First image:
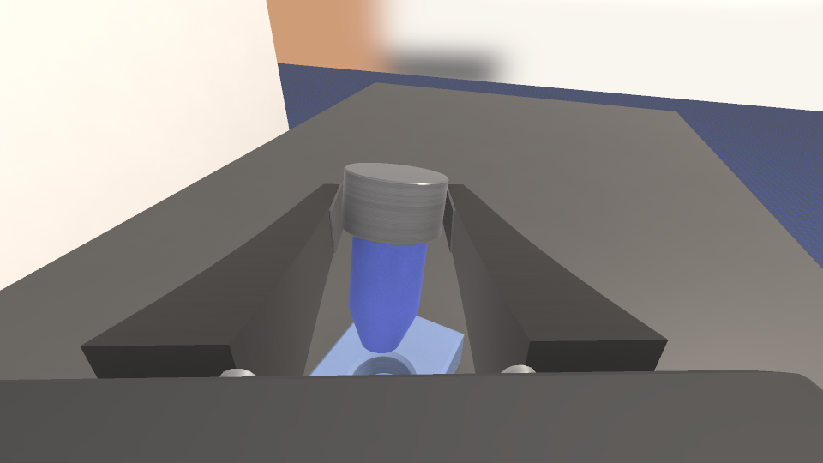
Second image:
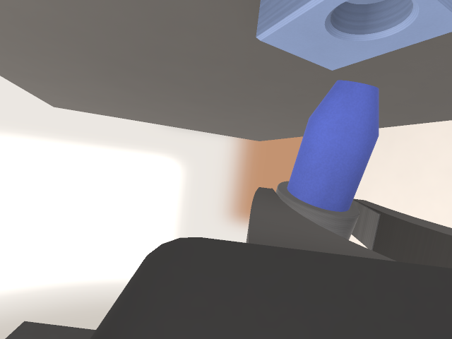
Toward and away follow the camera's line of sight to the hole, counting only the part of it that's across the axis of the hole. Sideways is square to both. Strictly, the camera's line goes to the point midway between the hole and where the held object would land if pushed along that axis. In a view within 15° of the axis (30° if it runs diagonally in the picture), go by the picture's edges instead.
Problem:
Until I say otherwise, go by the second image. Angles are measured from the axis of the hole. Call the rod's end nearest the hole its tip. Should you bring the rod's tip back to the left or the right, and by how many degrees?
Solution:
The left, 12°
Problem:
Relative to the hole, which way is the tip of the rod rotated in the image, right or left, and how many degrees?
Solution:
Right, 12 degrees
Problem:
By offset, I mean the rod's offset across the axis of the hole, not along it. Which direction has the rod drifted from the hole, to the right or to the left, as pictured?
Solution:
It has drifted to the left.
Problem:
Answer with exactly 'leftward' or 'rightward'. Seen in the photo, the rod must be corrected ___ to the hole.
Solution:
rightward
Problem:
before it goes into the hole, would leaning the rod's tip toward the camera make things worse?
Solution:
yes
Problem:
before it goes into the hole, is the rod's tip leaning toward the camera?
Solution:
yes
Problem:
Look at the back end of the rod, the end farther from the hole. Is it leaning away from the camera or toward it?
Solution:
Away
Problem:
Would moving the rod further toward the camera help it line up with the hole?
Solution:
Yes
